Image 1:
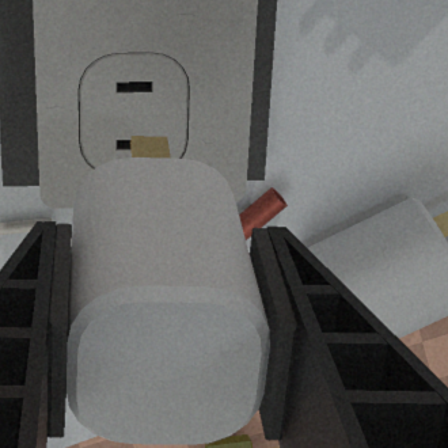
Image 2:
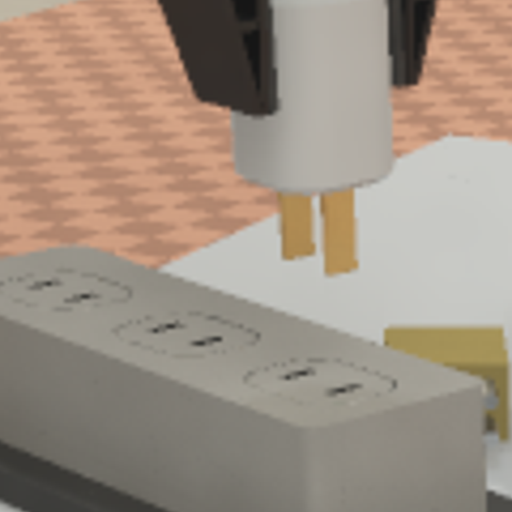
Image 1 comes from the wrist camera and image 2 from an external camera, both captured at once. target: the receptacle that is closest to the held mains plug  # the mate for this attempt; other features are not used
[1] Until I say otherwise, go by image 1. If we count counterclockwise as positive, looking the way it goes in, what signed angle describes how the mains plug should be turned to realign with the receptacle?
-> 2°
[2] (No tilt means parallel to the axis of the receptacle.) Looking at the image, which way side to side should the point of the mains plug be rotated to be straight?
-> Left
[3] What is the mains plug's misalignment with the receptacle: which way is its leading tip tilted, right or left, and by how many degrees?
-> Right, 2 degrees
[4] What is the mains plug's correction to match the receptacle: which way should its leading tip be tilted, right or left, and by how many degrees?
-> Left, 2 degrees
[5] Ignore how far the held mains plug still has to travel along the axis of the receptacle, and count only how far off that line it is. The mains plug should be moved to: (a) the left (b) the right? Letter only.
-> a
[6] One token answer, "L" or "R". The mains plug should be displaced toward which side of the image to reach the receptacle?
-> L
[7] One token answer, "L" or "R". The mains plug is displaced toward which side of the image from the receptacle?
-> R
